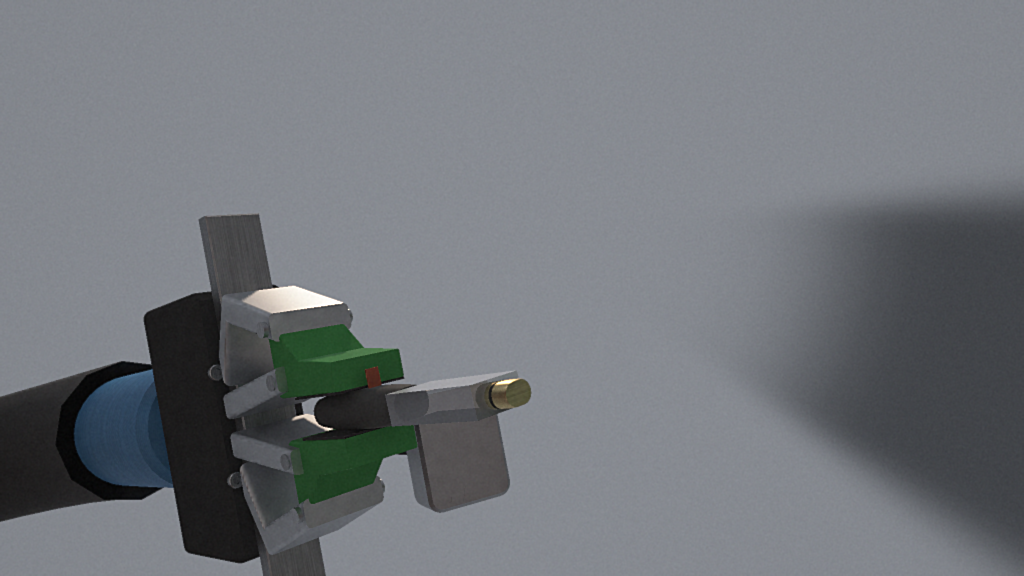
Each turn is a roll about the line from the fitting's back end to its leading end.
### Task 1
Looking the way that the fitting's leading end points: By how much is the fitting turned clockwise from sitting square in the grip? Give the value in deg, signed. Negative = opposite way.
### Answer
1.9
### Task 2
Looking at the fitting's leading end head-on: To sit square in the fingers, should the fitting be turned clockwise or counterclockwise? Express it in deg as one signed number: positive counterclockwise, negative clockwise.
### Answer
-1.9
